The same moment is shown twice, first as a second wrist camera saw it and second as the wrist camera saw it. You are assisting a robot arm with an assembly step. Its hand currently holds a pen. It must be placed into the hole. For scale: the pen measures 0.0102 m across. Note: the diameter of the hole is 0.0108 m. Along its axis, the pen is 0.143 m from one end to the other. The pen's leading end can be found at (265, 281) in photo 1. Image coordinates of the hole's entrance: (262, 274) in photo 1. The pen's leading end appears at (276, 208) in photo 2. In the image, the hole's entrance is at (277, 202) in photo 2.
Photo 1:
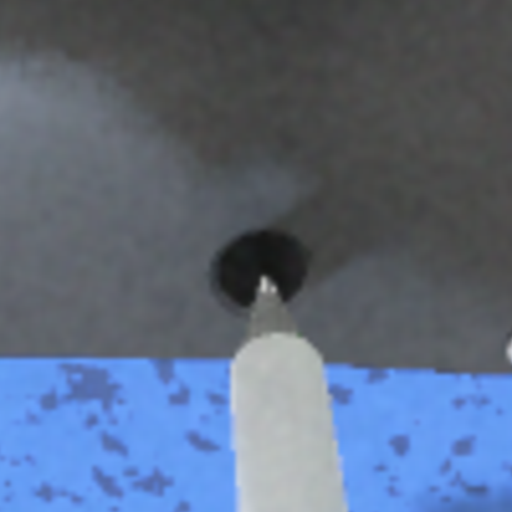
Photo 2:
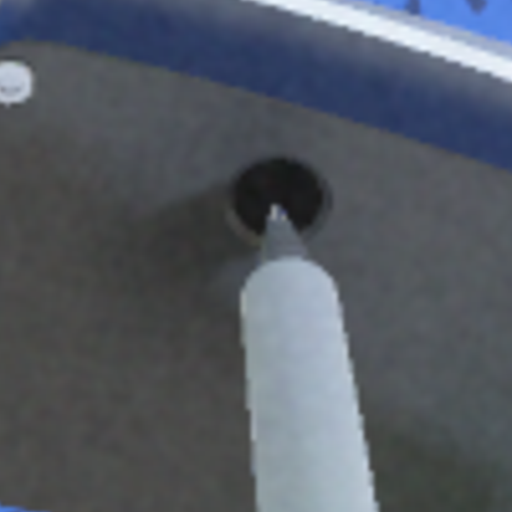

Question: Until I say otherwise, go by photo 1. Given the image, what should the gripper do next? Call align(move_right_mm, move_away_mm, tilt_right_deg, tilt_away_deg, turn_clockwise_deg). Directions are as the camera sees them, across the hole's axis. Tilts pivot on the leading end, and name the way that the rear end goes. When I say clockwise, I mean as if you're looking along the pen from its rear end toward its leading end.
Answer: align(-0.2, 0.0, 1, 0, 0)
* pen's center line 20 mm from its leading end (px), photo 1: (275, 360)
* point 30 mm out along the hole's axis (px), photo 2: (288, 322)
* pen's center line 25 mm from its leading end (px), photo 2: (290, 308)
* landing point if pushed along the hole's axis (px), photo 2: (275, 202)
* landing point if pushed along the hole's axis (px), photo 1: (264, 274)

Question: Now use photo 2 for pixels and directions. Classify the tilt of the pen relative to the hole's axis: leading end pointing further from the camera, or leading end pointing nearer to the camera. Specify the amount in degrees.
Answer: 0°

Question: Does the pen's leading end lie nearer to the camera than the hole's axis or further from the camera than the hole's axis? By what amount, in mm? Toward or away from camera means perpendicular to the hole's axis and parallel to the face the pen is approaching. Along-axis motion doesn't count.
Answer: 0.1 mm nearer
